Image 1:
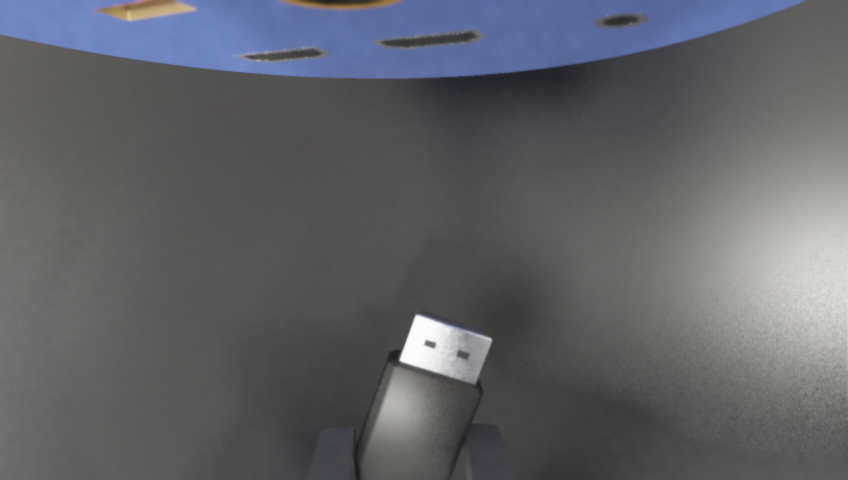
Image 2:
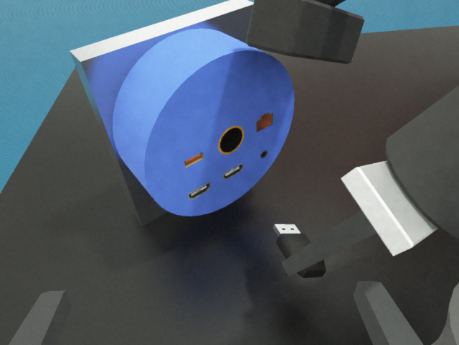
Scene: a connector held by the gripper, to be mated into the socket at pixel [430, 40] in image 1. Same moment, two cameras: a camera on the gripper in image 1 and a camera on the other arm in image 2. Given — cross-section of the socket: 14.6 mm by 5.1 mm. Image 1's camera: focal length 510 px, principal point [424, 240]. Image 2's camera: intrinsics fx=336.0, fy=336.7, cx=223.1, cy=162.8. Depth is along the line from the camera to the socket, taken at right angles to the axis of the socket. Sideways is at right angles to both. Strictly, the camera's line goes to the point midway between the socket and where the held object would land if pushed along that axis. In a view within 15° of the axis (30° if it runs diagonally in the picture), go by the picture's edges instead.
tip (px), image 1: [453, 323]
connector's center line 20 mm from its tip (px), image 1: [416, 423]
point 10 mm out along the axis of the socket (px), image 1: [429, 110]
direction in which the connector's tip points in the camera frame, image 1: [0.33, -0.94, -0.12]
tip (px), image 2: [283, 227]
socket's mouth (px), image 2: [233, 172]
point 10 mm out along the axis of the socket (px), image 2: [243, 180]
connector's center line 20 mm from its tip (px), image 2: [300, 252]
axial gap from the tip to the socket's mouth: 46.0 mm
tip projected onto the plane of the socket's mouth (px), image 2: [234, 183]
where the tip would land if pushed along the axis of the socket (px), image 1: [457, 55]
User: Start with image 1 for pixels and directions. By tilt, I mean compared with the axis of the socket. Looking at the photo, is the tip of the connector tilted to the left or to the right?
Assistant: To the right.
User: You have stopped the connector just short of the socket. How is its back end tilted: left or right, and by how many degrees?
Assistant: Left, 19°
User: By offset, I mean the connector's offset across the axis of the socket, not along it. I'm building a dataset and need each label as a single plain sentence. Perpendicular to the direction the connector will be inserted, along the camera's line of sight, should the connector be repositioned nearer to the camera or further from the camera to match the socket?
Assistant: It should be repositioned nearer to the camera.
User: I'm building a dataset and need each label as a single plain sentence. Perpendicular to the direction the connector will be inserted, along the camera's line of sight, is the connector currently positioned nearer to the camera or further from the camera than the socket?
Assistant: It is positioned further from the camera.
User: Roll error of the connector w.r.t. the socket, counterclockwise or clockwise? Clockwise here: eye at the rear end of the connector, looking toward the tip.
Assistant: clockwise
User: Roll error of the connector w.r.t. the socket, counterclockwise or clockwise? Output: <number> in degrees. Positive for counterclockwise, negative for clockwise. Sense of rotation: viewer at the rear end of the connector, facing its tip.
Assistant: -26
